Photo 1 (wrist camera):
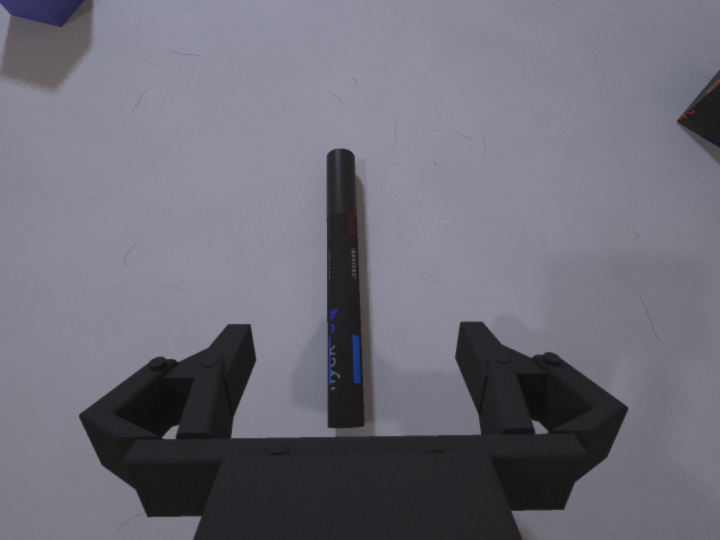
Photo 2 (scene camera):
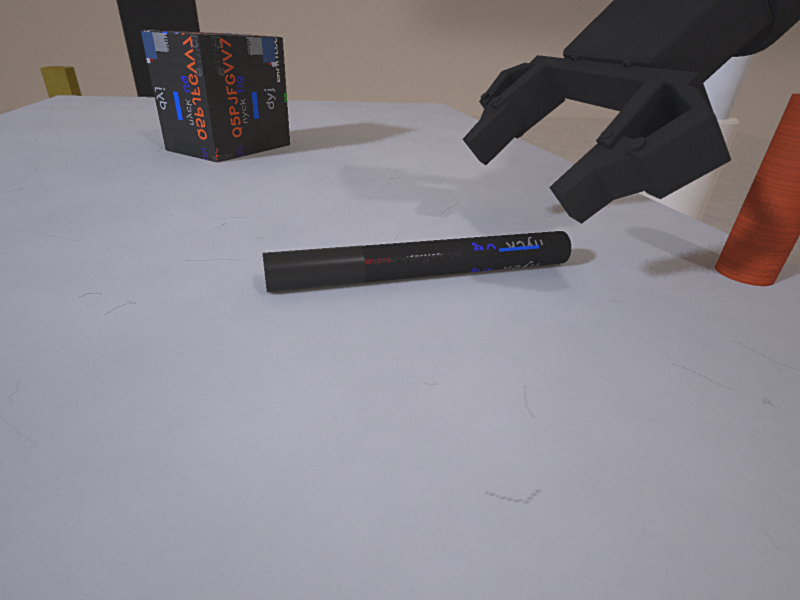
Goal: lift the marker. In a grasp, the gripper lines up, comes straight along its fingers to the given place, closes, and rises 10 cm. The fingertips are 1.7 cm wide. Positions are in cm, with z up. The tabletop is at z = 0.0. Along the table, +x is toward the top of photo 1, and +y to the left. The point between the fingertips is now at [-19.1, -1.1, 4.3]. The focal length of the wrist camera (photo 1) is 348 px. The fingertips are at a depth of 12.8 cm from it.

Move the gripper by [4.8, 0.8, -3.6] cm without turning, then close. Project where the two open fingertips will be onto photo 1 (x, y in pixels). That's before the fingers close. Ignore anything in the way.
[266, 258] and [413, 257]

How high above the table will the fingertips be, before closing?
0.7 cm

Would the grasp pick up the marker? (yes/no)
yes

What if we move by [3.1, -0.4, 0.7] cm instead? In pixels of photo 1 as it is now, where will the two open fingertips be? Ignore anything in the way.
[266, 256] and [464, 254]

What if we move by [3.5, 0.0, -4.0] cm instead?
[282, 284] and [429, 283]

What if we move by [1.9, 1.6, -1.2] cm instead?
[228, 299] and [407, 298]

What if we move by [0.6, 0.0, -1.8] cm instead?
[266, 334] and [444, 332]

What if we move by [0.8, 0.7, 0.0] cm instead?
[236, 320] and [436, 318]

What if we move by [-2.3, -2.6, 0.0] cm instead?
[321, 409] and [536, 406]

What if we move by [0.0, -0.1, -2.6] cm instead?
[272, 351] and [442, 349]
